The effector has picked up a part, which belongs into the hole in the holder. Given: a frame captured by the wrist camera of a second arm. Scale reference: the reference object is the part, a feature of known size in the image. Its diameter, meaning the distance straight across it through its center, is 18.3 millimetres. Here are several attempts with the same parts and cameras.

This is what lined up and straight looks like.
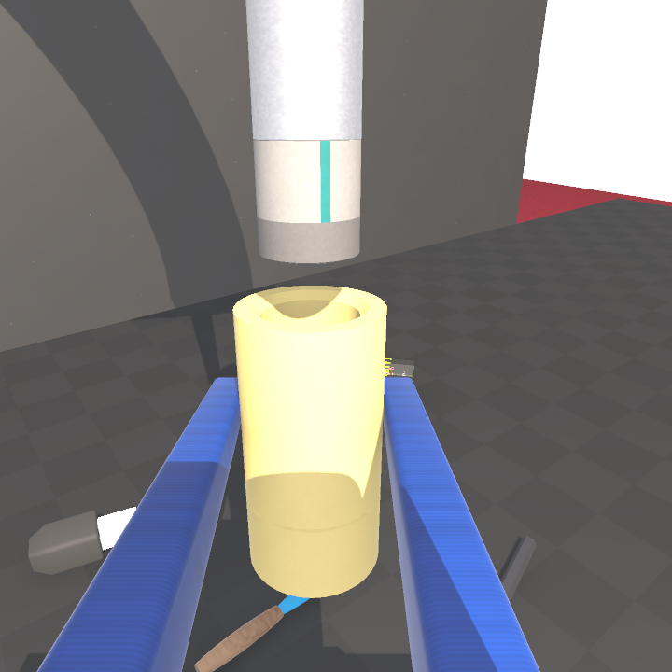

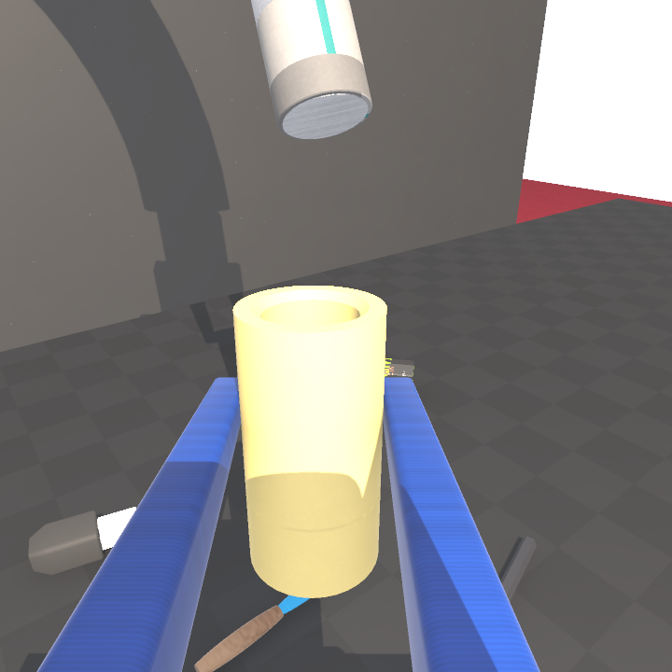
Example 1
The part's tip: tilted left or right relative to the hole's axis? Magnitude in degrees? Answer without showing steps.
Right, 11.2°
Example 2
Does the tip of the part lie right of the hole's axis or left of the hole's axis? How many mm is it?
Right, 3 mm
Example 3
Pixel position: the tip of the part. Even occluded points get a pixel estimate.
[325, 118]
